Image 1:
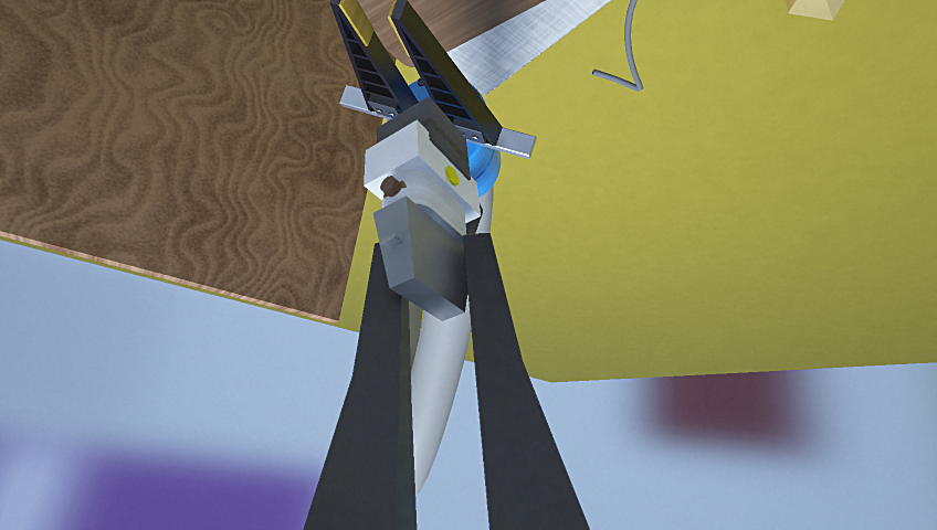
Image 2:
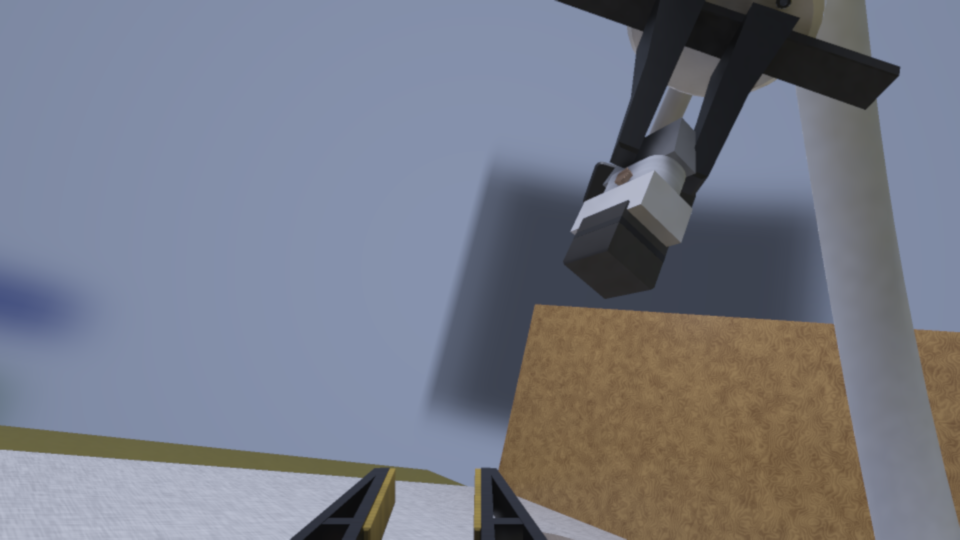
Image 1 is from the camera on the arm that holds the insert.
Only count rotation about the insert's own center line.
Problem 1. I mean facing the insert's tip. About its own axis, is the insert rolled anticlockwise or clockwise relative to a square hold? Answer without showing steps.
clockwise

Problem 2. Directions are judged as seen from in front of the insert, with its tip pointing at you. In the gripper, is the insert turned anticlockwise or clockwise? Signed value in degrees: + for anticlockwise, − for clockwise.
-30
